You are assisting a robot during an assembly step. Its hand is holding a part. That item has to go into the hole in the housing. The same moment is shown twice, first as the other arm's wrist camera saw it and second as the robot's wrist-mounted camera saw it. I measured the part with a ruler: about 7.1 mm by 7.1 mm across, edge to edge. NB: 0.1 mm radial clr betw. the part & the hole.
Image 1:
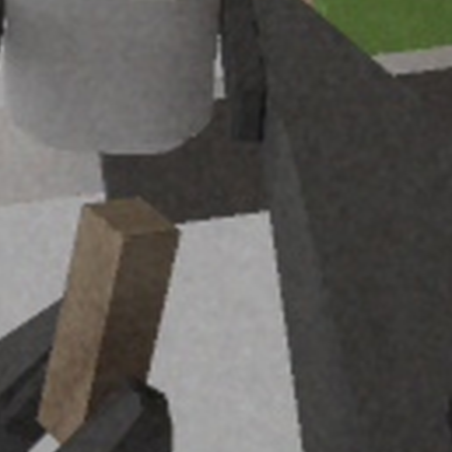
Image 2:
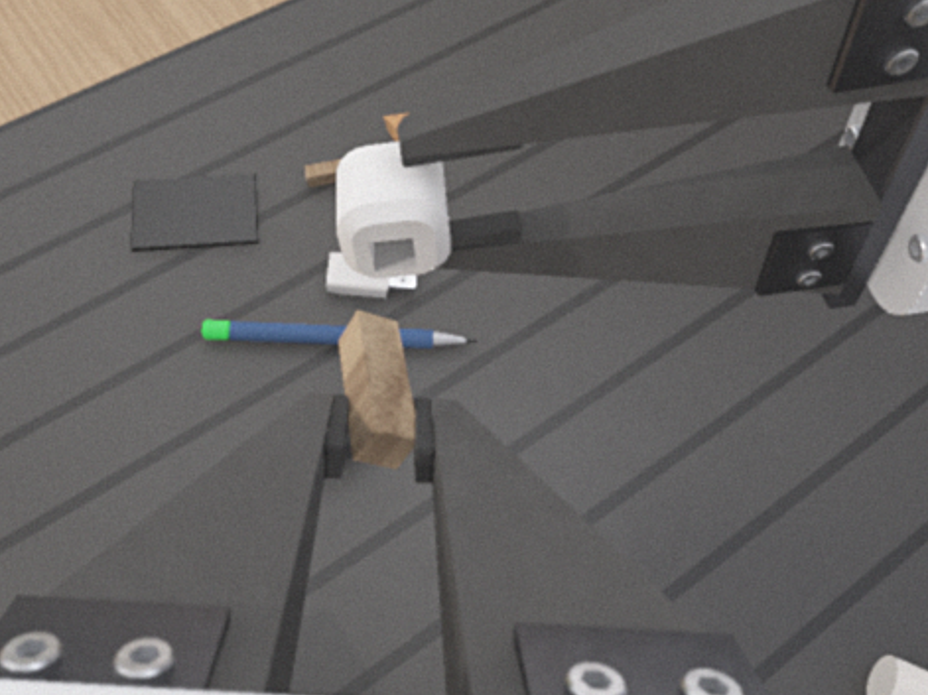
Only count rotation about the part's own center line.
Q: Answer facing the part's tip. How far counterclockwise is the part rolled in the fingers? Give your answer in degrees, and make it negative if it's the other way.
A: 25

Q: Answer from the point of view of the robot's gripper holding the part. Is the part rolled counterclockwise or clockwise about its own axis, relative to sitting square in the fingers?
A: clockwise
